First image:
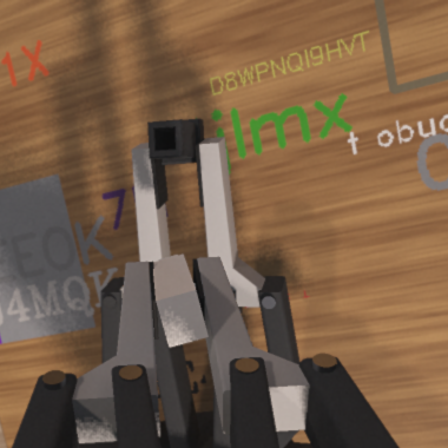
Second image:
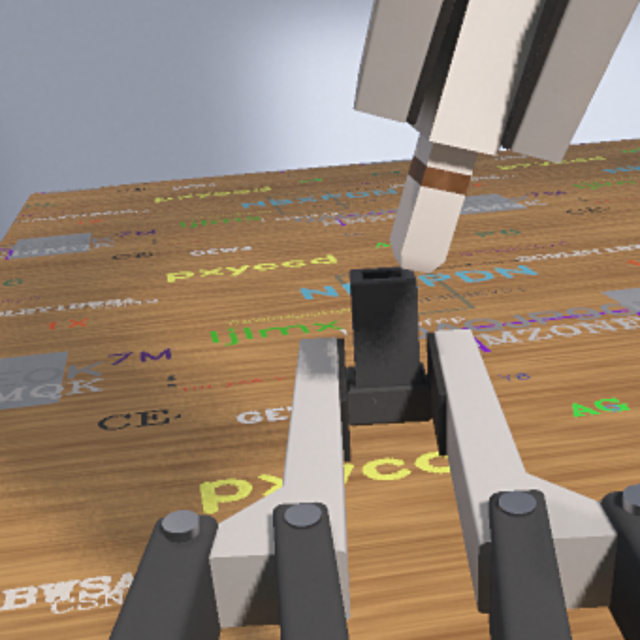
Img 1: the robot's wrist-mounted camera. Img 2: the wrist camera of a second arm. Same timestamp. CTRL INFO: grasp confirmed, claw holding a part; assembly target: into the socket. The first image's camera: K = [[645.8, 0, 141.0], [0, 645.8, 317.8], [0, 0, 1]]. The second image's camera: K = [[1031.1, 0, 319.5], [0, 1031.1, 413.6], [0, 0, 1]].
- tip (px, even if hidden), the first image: (170,264)
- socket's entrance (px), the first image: (164,138)
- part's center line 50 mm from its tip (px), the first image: (180,309)
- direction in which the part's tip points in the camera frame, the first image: [0.00, -0.28, 0.96]
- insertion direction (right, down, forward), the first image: [0.31, -0.21, 0.93]
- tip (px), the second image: (412,266)
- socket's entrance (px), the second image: (382,273)
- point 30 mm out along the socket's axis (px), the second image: (373,82)
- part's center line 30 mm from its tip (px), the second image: (484,22)
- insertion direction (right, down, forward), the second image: [0.07, 0.94, 0.34]
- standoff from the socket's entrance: 9.0 mm
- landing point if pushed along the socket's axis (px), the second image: (414,333)
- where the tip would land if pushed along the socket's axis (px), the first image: (177,261)

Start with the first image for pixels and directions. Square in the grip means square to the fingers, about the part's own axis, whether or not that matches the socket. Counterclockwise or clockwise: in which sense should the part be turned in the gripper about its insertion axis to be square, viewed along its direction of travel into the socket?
Clockwise

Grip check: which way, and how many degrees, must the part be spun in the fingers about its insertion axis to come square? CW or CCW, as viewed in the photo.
CW 12°

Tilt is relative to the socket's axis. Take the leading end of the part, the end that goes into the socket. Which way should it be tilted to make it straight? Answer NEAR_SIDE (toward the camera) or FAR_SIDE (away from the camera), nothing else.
NEAR_SIDE

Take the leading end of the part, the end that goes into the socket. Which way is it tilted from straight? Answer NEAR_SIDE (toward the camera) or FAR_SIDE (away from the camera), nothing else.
FAR_SIDE

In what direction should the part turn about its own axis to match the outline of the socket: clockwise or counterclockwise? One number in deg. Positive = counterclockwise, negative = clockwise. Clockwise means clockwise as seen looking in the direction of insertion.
-12

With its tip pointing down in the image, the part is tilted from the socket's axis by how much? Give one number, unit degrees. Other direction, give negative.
-6

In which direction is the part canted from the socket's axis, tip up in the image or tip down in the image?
up
